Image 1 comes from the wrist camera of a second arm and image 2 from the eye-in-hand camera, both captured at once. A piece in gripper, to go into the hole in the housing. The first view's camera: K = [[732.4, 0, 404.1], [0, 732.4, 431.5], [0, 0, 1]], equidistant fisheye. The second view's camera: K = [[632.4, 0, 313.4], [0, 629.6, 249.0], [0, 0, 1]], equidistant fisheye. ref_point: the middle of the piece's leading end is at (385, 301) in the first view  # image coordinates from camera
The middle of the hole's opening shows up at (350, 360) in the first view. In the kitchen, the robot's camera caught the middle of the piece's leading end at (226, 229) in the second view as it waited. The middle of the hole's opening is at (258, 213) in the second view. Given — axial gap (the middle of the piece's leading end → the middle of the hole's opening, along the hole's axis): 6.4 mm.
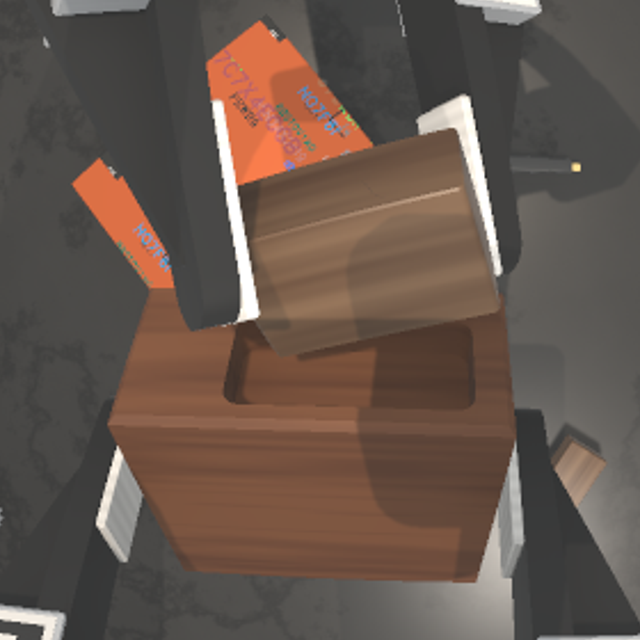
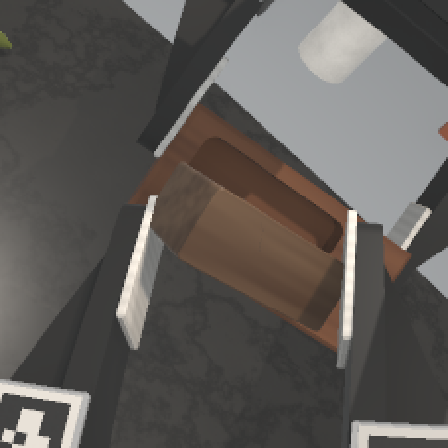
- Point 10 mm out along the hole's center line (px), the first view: (348, 313)
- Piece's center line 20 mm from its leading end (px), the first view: (338, 199)
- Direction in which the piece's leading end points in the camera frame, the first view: [0.28, 0.53, 0.80]
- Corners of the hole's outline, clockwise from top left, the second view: (211, 131), (348, 228), (303, 291), (164, 199)
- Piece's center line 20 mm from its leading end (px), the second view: (268, 261)
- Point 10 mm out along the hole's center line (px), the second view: (266, 220)
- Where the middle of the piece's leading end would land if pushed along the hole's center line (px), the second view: (223, 224)
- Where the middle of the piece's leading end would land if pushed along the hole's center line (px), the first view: (385, 331)

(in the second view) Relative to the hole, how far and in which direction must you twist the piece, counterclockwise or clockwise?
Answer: Twist it 2° clockwise.

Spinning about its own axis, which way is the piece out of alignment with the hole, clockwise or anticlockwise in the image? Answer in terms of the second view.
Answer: It's out anticlockwise.

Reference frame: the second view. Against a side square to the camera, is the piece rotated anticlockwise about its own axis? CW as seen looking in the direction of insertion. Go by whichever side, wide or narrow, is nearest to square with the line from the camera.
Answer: Yes

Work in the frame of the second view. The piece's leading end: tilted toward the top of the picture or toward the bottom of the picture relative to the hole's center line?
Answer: Up

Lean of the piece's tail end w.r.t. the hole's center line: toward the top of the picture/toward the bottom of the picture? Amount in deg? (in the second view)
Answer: Down, 9 deg

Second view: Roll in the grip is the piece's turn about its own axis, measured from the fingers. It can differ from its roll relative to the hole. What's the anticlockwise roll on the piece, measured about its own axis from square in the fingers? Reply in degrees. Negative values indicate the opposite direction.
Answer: -33
